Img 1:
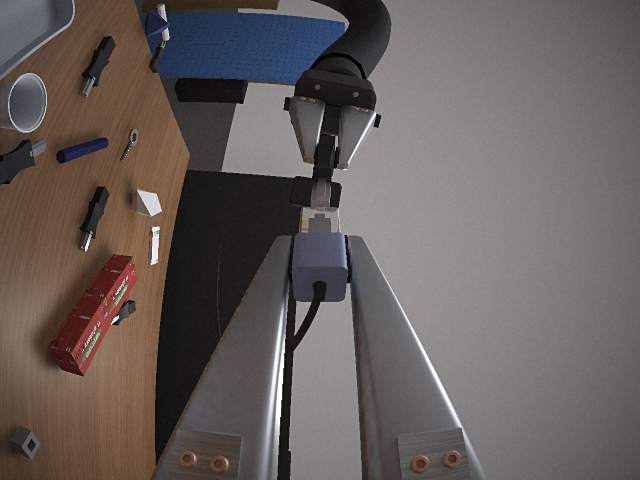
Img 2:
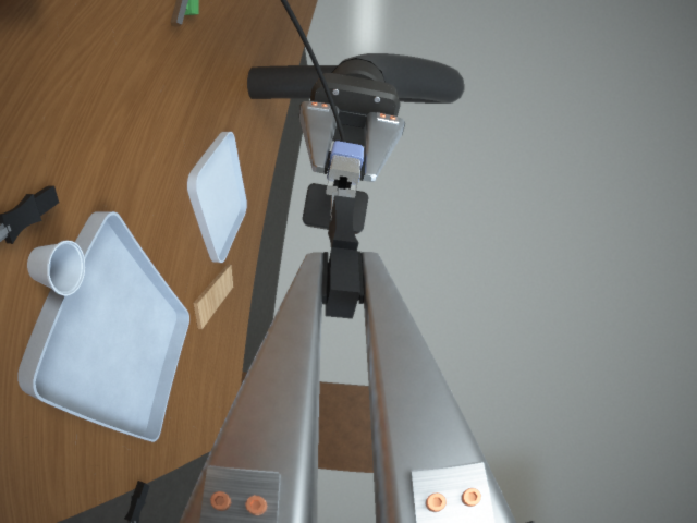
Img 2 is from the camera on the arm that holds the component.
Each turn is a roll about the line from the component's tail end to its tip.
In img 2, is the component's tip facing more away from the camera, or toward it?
away

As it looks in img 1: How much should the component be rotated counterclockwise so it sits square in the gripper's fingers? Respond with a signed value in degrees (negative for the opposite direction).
-10
